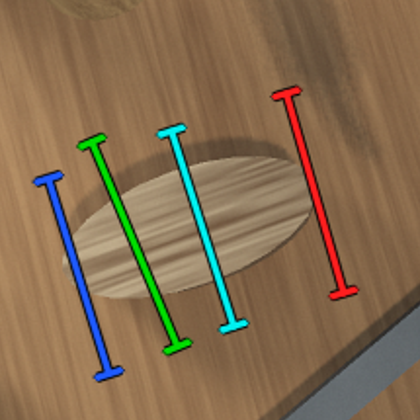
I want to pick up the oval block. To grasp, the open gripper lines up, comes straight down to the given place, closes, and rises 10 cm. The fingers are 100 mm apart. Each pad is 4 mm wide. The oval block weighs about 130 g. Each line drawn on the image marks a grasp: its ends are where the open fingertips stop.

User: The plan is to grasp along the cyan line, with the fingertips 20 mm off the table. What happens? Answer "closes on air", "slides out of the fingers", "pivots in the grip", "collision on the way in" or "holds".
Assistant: holds
